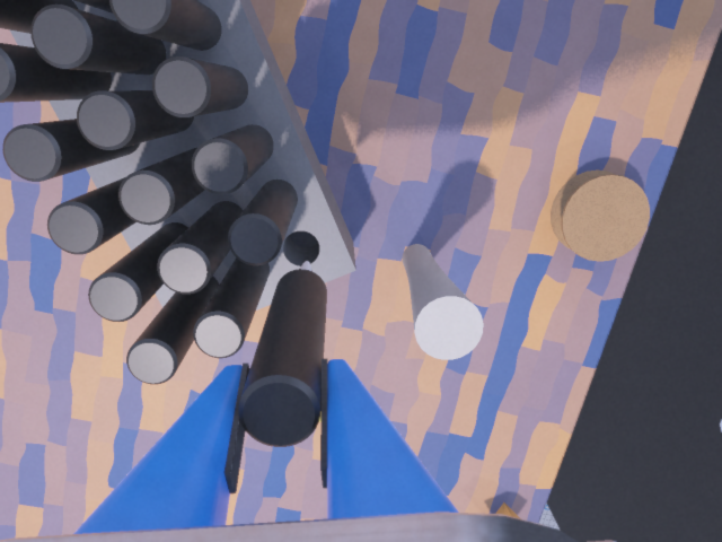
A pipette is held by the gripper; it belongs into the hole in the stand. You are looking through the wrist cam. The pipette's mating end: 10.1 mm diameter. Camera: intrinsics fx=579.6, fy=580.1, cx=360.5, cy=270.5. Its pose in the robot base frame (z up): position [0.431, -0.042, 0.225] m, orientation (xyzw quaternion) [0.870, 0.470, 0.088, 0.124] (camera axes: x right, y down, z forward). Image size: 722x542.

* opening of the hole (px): (301, 248)
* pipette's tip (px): (306, 263)
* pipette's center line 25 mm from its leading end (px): (302, 288)
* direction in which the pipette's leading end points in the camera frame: [-0.04, -0.30, 0.95]
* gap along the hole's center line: 34.7 mm
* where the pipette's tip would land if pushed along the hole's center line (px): (311, 238)
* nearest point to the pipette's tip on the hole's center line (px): (295, 275)
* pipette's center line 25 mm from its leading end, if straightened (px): (302, 288)
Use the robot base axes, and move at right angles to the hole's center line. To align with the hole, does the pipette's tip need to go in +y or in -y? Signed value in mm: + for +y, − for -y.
-5.6
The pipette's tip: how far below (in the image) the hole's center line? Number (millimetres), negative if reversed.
-4.0
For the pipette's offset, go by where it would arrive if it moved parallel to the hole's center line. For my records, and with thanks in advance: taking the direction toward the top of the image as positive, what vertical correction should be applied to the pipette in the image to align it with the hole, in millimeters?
-4.0 mm
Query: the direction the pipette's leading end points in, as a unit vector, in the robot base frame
[0.00, 0.00, -1.00]
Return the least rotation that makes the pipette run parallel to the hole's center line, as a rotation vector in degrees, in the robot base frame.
[0, 0, 0]
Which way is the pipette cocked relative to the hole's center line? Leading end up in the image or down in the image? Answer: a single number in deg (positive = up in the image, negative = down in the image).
0.0
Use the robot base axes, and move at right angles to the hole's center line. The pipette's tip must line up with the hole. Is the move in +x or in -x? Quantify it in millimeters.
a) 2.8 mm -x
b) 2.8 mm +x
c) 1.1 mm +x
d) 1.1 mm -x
c
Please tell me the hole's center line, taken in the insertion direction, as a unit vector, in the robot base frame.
[0.00, 0.00, -1.00]
